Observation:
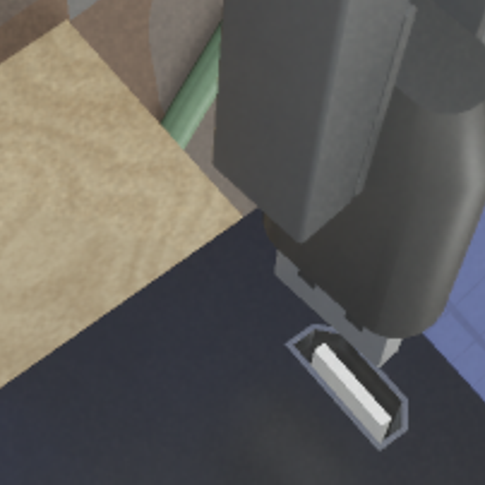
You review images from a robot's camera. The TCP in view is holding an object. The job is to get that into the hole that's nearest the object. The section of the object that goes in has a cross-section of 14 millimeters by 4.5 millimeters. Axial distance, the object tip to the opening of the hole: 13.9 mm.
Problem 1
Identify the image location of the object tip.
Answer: (341, 307)
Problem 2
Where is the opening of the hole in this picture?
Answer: (353, 380)
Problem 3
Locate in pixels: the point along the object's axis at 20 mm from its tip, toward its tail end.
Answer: (371, 187)
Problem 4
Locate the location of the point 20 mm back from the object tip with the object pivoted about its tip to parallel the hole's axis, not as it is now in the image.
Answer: (377, 182)
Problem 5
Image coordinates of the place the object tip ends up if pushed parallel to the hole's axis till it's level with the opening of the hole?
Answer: (322, 374)
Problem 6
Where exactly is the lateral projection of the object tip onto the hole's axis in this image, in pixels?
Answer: (376, 314)
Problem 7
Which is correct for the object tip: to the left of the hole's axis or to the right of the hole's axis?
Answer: left
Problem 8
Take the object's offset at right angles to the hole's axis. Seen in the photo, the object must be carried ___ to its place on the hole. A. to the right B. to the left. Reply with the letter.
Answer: A
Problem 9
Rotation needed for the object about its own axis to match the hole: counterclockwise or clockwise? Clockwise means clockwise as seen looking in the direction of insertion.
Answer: clockwise
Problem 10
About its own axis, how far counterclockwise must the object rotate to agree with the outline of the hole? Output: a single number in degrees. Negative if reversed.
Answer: -6
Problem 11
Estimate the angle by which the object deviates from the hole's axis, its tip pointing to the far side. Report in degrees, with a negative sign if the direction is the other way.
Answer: 2
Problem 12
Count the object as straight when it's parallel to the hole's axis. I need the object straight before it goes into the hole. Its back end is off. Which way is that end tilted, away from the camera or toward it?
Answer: Toward the camera.
